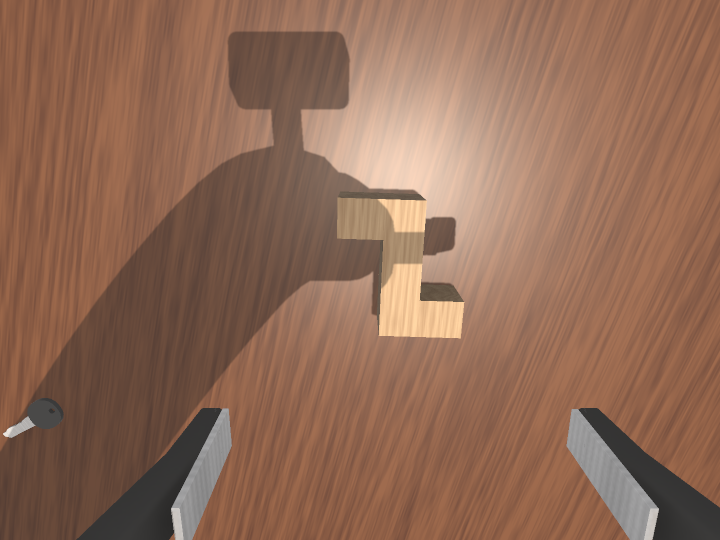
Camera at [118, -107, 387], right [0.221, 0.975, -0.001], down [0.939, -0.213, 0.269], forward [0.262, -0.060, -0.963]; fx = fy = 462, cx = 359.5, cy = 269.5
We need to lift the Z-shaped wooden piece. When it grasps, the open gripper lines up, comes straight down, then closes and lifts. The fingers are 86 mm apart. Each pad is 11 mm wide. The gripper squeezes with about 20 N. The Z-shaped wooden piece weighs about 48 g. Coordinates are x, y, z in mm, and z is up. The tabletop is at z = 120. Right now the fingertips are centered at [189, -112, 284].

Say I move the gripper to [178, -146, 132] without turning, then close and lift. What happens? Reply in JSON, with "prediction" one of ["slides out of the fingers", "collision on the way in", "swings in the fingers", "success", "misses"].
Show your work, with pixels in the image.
Open fingertips: [240, 263] and [391, 263]
Their height above the table: 12 mm
Way in: a finger hits the Z-shaped wooden piece at [396, 262].
Answer: {"prediction": "collision on the way in"}
